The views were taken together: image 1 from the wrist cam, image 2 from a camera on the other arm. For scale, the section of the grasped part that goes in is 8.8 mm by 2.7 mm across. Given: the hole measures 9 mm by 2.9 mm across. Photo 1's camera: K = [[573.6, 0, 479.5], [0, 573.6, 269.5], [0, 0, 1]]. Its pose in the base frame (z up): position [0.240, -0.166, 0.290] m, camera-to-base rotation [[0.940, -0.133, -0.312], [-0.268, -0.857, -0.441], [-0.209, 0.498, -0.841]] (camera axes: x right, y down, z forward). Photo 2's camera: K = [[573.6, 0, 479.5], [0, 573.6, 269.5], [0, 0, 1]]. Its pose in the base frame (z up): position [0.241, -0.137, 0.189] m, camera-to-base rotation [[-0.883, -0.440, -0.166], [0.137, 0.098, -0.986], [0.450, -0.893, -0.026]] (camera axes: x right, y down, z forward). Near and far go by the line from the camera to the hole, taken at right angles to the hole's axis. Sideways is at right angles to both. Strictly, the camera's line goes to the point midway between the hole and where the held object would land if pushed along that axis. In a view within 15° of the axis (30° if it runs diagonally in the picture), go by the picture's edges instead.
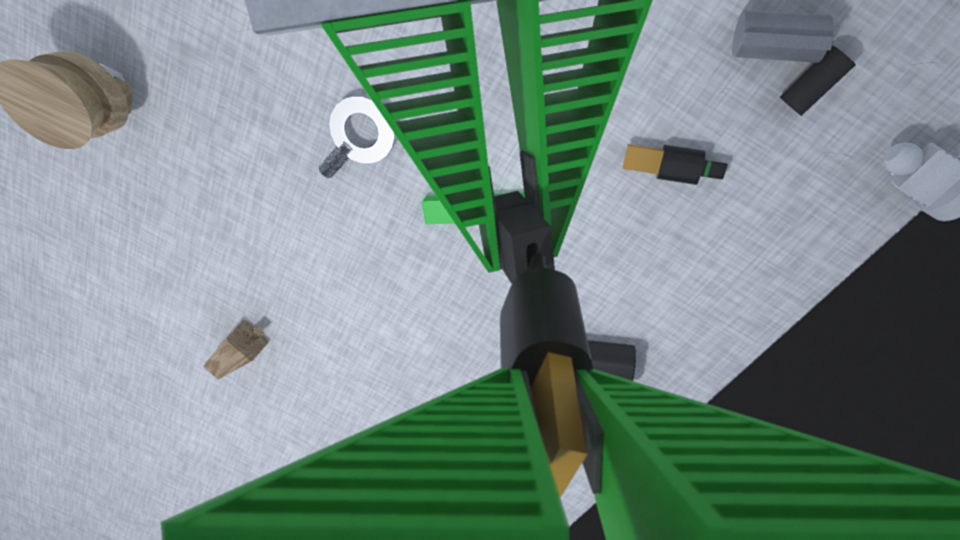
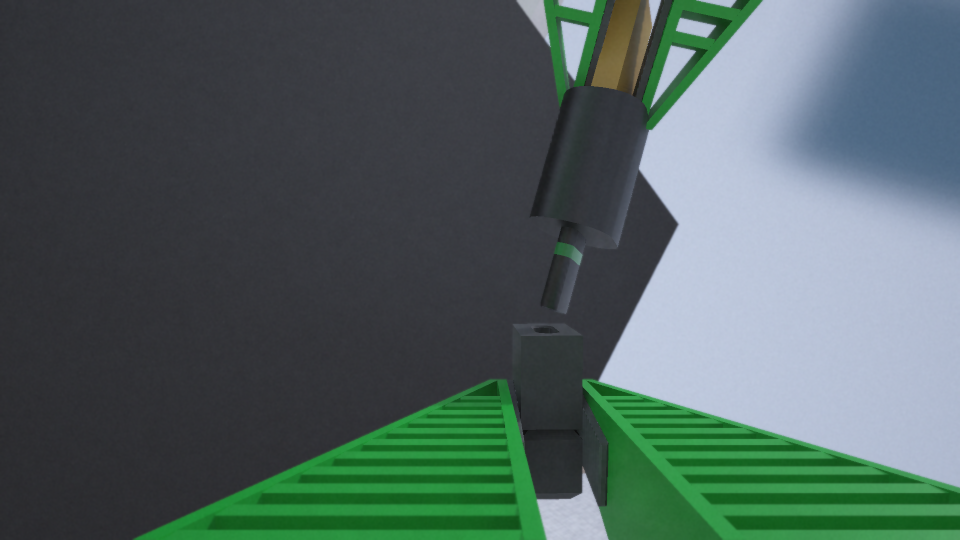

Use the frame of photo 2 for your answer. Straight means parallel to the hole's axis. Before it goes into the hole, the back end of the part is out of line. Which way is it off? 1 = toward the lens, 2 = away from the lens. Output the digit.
2

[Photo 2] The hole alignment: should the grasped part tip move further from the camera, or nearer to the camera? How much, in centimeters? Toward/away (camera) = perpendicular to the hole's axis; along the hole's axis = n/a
0.02 cm nearer

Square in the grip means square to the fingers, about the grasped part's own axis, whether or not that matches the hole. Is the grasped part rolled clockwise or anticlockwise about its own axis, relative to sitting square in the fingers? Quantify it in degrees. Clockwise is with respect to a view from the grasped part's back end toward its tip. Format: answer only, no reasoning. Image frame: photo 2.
15.9 deg clockwise
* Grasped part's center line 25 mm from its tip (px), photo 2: (595, 156)
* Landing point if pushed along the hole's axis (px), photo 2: (553, 329)
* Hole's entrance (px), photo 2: (544, 329)

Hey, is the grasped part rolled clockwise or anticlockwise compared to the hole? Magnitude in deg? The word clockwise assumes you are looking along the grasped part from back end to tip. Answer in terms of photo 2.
23.5 deg clockwise

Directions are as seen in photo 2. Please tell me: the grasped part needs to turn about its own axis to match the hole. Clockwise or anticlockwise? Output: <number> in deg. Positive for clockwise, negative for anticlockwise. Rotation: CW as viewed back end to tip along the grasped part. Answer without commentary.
-23.5
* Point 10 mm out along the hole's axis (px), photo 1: (551, 283)
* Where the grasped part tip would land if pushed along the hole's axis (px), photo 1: (528, 263)
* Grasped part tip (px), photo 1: (533, 269)

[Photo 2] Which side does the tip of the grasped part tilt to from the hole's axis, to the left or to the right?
Left

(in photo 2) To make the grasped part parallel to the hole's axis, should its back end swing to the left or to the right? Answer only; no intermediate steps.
Left
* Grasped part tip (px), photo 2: (553, 310)
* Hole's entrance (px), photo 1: (534, 261)
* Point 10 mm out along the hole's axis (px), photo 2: (544, 264)

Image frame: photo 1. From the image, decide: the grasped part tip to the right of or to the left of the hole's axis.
Left
